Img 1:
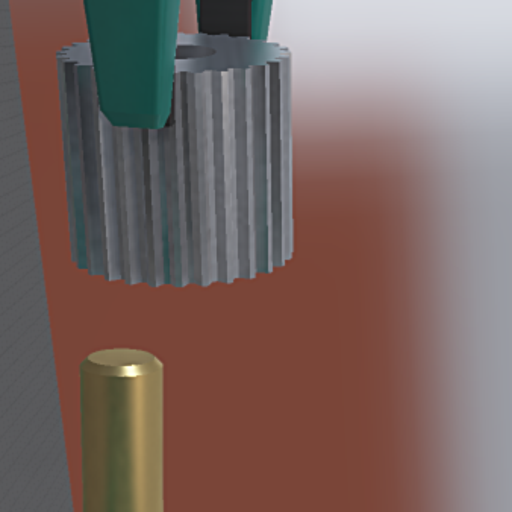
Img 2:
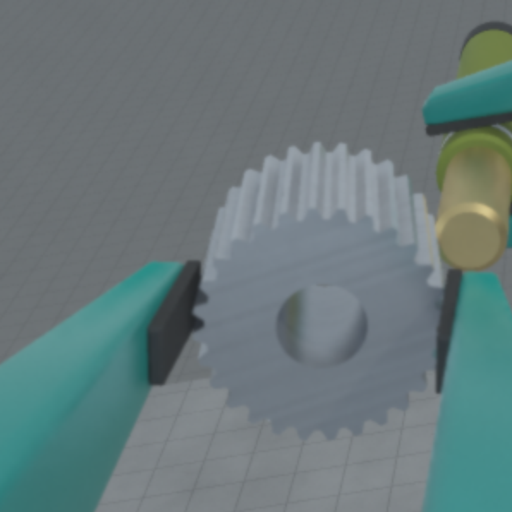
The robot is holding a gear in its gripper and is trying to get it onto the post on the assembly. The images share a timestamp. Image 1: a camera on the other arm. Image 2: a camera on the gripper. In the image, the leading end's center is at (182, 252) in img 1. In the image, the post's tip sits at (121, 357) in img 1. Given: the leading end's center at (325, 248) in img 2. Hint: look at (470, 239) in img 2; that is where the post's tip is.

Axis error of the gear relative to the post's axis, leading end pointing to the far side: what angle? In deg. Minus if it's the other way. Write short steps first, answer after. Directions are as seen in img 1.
Leading end at (182, 252)
10 mm back along its center line: (179, 162)
If it were straight, that would be at (183, 160)
The difference has a component of 1.3 px to the near side
At about 1.31 px/mm, that's 1.3 / 1.31 = 1.0 mm
Its back end leans asin(1.0 / 10) = 6° that way, so its leading end points to the far side
Answer: +6
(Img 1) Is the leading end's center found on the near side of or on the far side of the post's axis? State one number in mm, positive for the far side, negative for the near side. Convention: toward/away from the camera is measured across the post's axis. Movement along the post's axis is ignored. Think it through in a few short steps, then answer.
Img 1: leading end at (182, 252), post at (121, 357)
Img 2: leading end at (325, 248), post at (470, 239)
Let g be the gap along the axis, d the offset away from img 1's camera, and s the offset to the right in img 1
s ≈ 6.5 mm
In img 1 it looks 11.5 mm out along the axis: 0.96 g + 0.26 d - 0.01 s = 11.5
In img 2 it looks -15.3 mm across the axis (right is positive): -0.9 d - 0.44 s = -15.3
Solving: g = 8.3 mm, d = 13.8 mm
Answer: +13.8
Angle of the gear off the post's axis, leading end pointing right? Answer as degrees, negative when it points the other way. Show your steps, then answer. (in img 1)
Leading end at (182, 252)
10 mm back along its center line: (179, 162)
If it were straight, that would be at (183, 160)
The difference has a component of 4.1 px left
At about 9.36 px/mm, that's 4.1 / 9.36 = 0.4 mm
Its back end leans asin(0.4 / 10) = 2° that way, so its leading end points right
Answer: +2
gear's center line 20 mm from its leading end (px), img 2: (322, 320)
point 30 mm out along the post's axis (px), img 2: (455, 343)
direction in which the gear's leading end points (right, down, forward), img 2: [-0.15, -0.28, 0.95]
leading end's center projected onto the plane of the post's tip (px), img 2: (334, 224)
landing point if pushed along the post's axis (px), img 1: (182, 324)
